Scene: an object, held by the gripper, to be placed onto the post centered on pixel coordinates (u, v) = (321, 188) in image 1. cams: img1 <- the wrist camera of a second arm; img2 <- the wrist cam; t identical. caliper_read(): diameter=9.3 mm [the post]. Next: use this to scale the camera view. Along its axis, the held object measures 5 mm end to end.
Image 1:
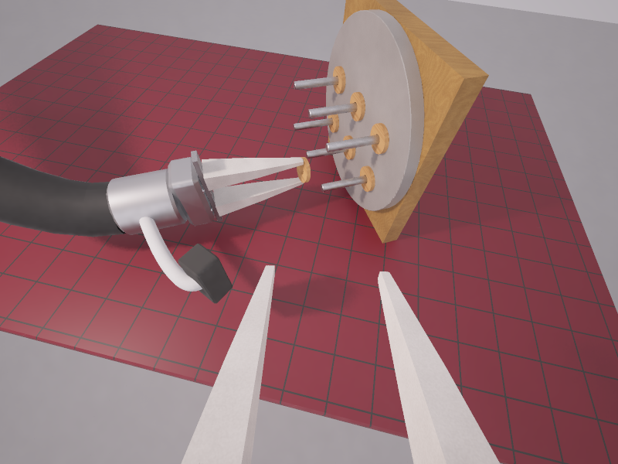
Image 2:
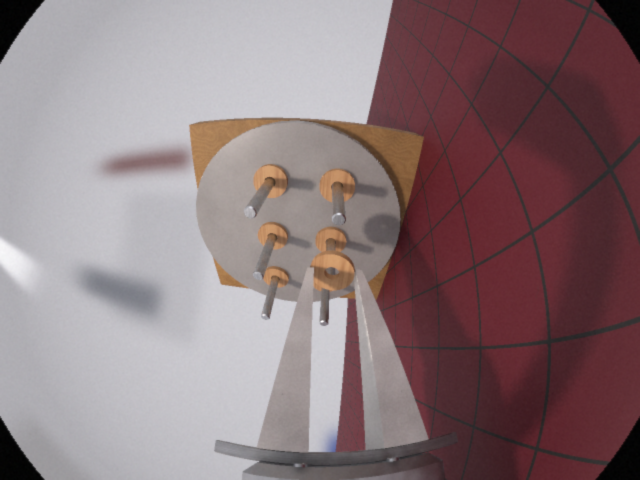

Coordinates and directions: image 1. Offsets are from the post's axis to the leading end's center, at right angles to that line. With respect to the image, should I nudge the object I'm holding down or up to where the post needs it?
down

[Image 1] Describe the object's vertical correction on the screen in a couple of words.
Move it down

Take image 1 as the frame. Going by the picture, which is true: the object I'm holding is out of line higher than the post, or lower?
higher

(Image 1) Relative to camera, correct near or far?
Near

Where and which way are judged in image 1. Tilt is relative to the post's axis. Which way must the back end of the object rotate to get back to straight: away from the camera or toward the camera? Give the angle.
Away from the camera, 10°

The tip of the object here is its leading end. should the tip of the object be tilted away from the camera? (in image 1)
no

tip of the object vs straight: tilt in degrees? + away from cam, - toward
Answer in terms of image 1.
+10°
